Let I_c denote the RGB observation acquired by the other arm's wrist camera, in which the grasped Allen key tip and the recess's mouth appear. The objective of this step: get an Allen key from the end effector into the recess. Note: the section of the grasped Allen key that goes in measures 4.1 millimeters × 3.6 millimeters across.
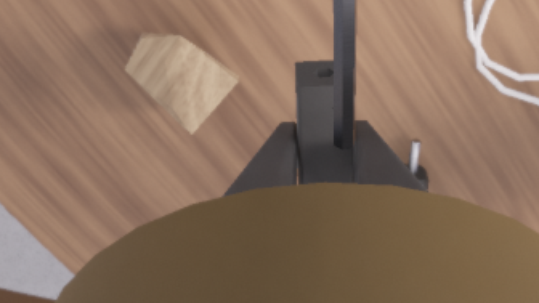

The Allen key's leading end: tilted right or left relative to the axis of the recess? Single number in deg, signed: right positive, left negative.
0

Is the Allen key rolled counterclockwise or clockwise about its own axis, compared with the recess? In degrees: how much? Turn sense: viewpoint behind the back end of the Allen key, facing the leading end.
Hard to tell from this view: somewhere between 3 deg clockwise and 31 deg counterclockwise. A closer look or another angle would help.

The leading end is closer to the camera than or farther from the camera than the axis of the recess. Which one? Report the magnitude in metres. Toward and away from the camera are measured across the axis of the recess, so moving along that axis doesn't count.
Closer, 0.0311 m

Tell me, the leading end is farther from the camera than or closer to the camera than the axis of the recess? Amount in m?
Closer, 0.0311 m
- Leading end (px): [344, 144]
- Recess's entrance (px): [324, 72]
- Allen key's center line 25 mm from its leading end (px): [345, 22]
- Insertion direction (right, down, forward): [0.01, 0.88, 0.48]
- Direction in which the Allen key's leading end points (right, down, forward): [0.01, 0.87, 0.49]
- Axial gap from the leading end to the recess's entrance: 0.0019 m
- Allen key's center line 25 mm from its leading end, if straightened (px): [345, 21]
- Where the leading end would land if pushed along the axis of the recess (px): [344, 152]
